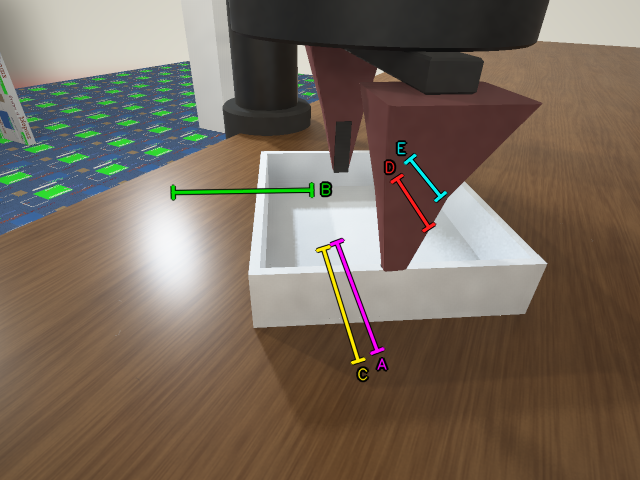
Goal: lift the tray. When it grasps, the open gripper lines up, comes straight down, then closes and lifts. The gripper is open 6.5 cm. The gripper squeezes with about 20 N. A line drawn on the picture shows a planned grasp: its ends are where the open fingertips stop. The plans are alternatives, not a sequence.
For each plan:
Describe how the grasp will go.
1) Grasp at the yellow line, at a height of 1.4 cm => It's held firmly, and lifts cleanly.
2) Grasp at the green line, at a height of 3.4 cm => The fingers miss it, and close on air.
